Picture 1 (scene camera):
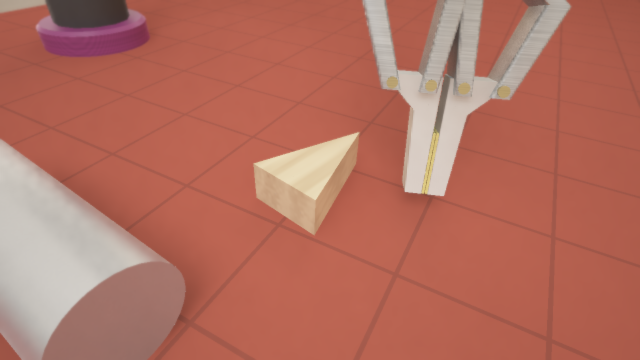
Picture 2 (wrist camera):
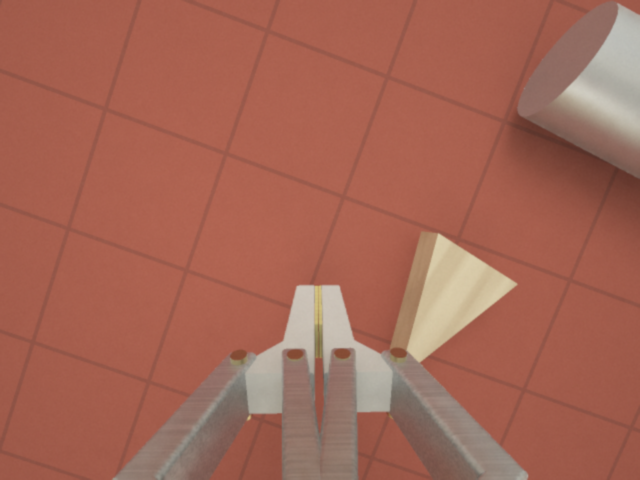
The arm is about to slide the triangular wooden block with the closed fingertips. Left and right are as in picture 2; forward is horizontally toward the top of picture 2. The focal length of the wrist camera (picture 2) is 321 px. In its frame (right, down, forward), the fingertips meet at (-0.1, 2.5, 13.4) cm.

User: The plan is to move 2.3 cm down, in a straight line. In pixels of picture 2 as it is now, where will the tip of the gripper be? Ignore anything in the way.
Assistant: (318, 287)

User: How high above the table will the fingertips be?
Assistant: -1.2 cm

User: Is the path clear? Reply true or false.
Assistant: false
